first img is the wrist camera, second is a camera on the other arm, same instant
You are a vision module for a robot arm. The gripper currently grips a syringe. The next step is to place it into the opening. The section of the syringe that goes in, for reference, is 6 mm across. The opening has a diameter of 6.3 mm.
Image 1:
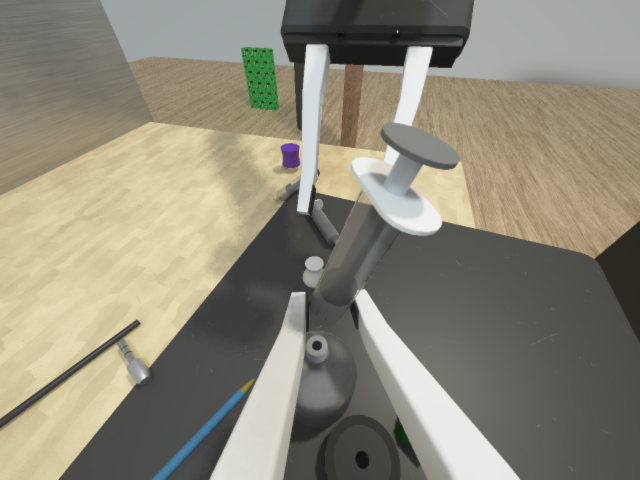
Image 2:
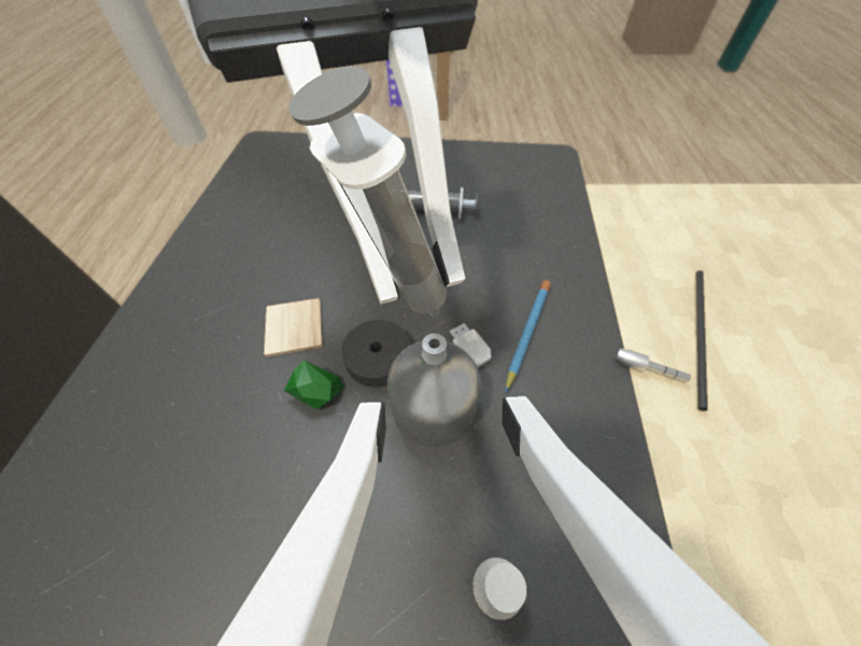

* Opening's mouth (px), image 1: [317, 345]
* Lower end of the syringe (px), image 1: [316, 324]
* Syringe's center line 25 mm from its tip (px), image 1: [330, 300]
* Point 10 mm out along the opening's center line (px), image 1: [316, 338]
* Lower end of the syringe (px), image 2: [434, 312]
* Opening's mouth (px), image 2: [434, 343]
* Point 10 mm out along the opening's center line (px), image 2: [434, 333]
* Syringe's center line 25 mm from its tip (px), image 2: [419, 281]
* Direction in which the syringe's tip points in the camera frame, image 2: [0.26, 0.49, 0.83]
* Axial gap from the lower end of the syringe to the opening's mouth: 27.6 mm
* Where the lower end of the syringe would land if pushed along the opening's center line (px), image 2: [434, 343]
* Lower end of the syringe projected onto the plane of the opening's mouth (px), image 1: [317, 345]
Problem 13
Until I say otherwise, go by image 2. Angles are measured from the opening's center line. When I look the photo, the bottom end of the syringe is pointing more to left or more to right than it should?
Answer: right
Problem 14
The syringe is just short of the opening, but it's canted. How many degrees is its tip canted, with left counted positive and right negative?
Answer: -14.7°
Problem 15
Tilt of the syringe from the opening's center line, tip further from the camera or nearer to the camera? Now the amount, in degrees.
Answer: 4.8° further
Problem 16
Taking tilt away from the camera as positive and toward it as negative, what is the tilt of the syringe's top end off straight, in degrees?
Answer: -4.8°
